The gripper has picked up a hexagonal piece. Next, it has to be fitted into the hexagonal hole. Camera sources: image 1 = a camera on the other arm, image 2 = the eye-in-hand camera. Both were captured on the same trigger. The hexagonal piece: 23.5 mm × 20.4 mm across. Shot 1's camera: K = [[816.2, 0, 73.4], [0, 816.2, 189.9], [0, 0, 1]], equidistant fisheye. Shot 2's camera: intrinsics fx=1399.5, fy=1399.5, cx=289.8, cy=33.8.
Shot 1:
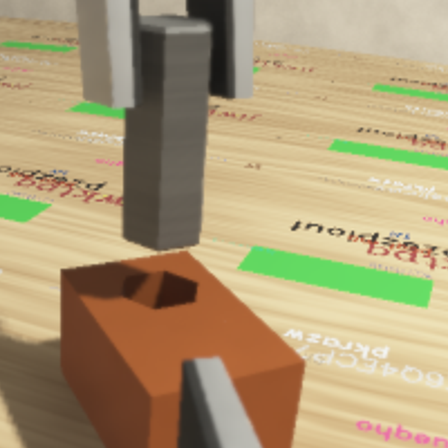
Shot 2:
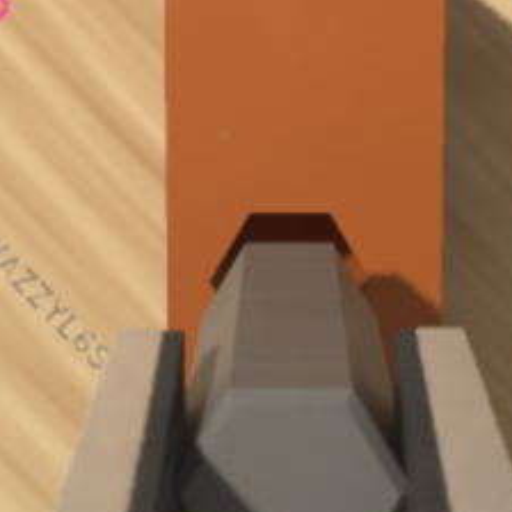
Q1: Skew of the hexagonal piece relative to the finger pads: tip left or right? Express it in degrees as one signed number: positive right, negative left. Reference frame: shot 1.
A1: 0
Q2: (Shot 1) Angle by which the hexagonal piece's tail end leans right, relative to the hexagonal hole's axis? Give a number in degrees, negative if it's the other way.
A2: 0
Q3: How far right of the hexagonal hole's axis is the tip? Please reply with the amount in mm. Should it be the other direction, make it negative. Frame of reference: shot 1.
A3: 0
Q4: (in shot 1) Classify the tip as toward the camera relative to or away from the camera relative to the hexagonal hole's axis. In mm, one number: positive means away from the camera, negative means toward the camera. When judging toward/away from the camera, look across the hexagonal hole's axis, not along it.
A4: 0
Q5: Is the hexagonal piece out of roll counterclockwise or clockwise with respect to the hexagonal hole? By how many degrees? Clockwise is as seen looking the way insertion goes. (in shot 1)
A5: 0°
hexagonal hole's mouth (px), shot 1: (159, 289)
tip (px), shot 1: (162, 235)
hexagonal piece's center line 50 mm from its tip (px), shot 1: (169, 50)
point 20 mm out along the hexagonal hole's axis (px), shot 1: (162, 222)
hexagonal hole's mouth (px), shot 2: (289, 281)
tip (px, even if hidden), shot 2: (289, 315)
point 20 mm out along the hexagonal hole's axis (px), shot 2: (290, 323)
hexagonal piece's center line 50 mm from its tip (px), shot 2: (290, 464)
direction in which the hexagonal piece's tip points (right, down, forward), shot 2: [0.00, -0.10, 0.99]
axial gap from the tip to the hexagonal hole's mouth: 16 mm
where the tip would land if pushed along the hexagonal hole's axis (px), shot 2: (289, 281)
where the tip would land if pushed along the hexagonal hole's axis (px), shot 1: (160, 289)
